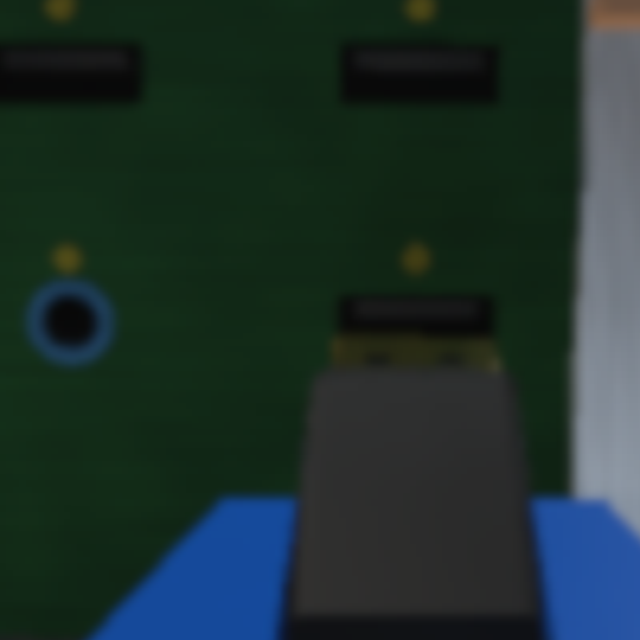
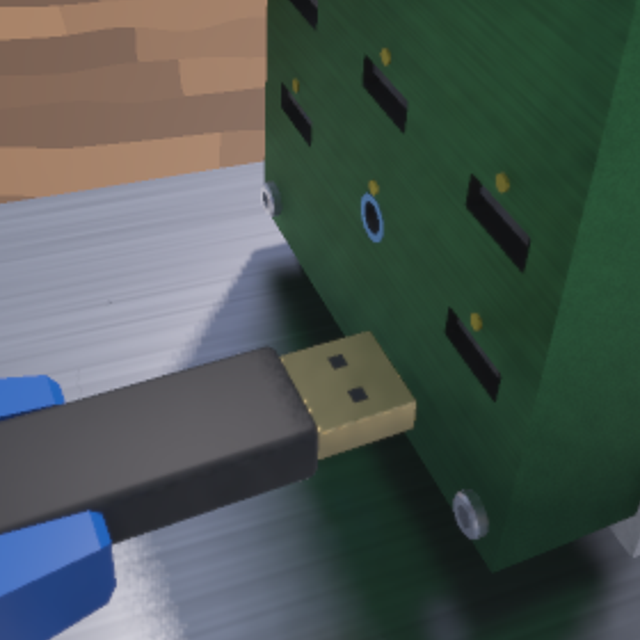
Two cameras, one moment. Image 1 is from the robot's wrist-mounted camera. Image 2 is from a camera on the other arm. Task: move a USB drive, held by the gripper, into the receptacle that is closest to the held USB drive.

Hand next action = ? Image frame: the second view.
It's lined up and straight, so guide it straight in.
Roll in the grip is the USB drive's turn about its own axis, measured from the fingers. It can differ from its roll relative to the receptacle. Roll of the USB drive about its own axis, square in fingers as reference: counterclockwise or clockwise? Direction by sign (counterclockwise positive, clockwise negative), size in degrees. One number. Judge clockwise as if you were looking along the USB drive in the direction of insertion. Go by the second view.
0.0
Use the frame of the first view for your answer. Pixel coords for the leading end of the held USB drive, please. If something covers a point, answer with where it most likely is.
[414, 365]
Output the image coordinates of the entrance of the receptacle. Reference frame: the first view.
[416, 323]
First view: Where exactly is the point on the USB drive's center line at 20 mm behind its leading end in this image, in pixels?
[414, 460]
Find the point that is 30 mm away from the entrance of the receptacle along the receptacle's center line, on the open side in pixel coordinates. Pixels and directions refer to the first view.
[413, 456]
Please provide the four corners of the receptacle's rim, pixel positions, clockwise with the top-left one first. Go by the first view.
[337, 292], [495, 293], [494, 353], [337, 352]
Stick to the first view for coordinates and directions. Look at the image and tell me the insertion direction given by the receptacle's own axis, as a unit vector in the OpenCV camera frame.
[-0.14, -0.34, 0.93]
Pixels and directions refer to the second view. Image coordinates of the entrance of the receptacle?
[471, 353]
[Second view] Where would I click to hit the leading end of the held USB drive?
[391, 377]
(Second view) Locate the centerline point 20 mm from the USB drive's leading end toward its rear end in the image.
[224, 429]
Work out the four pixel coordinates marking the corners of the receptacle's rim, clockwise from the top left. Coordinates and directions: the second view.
[448, 304], [501, 375], [495, 404], [444, 333]
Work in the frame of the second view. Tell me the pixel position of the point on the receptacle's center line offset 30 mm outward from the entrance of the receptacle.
[228, 427]
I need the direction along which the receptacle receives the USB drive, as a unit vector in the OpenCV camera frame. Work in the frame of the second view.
[0.90, -0.21, 0.39]
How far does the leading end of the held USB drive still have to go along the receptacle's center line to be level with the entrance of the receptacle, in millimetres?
10.5 mm
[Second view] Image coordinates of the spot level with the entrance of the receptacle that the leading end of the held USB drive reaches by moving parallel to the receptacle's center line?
[471, 353]
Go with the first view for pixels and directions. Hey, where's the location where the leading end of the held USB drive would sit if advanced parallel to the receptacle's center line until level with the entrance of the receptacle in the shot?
[415, 323]
